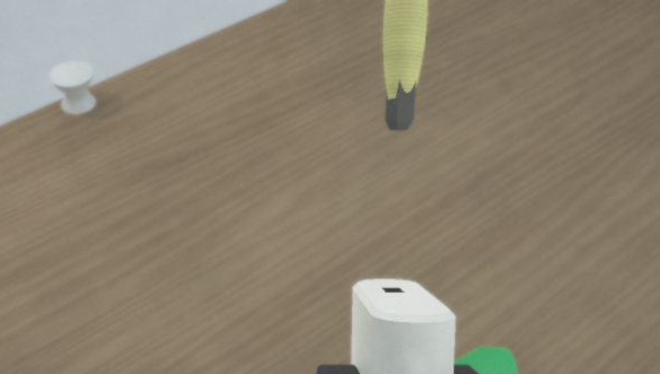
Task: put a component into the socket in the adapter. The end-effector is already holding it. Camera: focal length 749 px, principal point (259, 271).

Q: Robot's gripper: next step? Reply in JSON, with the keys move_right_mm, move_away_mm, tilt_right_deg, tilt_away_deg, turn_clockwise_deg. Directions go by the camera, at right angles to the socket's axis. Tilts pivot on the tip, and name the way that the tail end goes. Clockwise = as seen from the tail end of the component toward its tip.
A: {"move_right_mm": -0.2, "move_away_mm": 1.1, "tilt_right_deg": -2, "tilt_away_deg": -3, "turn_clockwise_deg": 16}
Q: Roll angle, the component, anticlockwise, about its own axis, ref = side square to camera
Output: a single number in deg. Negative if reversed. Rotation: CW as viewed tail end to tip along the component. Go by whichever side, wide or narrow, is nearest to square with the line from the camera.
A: 26
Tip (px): (398, 130)
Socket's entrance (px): (392, 289)
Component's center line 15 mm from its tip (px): (403, 40)
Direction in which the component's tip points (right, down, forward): [-0.04, 0.99, 0.12]
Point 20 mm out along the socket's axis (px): (395, 178)
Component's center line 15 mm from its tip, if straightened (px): (401, 40)
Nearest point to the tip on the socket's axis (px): (397, 130)
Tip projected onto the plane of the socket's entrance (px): (394, 291)
